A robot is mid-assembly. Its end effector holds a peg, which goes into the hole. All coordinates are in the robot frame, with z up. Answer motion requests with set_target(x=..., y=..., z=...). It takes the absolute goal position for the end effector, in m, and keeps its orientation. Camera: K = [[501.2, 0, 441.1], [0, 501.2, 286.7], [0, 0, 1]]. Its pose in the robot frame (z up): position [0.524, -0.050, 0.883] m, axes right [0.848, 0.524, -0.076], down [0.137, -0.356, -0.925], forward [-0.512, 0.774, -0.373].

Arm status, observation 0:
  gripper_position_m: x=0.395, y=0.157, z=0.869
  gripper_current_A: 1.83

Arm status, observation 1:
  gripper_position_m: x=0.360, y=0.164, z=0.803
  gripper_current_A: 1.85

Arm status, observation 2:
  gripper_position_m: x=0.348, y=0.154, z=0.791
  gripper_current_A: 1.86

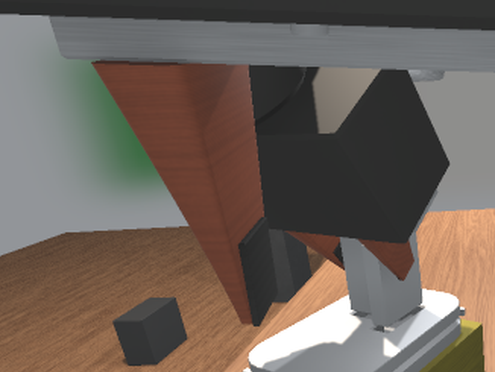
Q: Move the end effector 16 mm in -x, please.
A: set_target(x=0.332, y=0.154, z=0.791)
